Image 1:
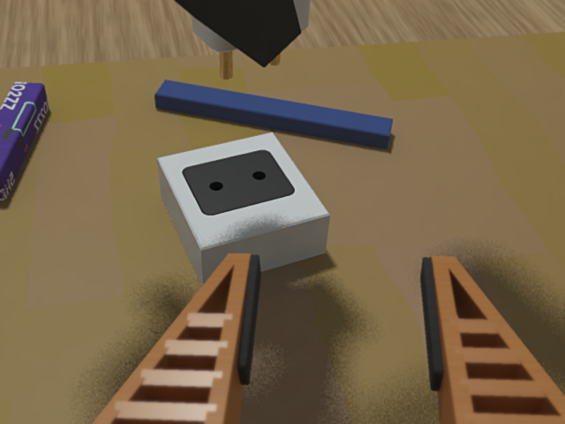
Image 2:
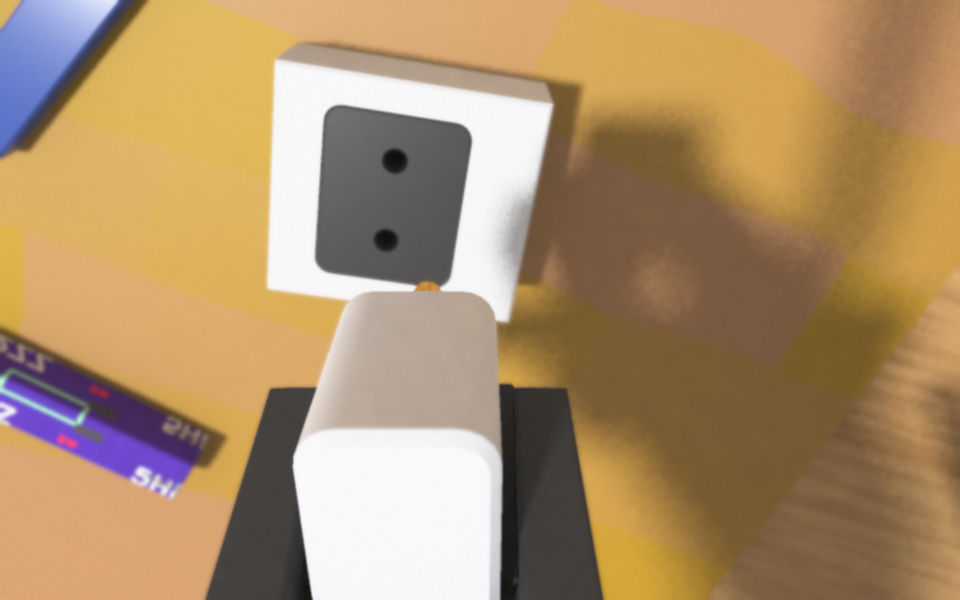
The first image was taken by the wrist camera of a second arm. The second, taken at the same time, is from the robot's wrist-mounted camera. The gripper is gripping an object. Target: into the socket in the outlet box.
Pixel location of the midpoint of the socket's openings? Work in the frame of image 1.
(237,180)

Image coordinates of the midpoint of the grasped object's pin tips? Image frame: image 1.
(250,70)

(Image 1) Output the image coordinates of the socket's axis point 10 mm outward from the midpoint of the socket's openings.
(237,161)

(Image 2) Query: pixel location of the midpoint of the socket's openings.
(390,201)

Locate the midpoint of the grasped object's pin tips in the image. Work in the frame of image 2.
(429,347)

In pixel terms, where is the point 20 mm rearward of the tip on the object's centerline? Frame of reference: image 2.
(420,426)

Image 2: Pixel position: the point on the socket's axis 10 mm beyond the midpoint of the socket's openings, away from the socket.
(385,218)

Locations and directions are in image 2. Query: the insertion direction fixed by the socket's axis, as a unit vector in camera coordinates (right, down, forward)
[0.00, -0.46, 0.89]

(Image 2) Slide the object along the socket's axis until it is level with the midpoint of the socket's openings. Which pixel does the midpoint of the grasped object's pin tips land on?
(445,210)

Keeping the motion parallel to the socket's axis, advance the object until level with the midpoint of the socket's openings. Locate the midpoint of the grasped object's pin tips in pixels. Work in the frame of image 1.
(248,199)

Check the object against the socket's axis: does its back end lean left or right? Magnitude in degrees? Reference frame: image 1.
0 degrees

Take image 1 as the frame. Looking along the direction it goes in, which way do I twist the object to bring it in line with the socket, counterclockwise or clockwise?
Twist it 9° clockwise.

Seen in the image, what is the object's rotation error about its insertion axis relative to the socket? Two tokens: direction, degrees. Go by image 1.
anticlockwise 9

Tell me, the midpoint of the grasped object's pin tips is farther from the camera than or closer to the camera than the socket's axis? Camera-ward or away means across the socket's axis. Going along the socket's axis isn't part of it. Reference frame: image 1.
Closer

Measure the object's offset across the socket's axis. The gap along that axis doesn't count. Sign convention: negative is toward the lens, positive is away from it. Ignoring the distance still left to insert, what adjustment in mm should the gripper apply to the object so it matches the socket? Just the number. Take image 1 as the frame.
11.6
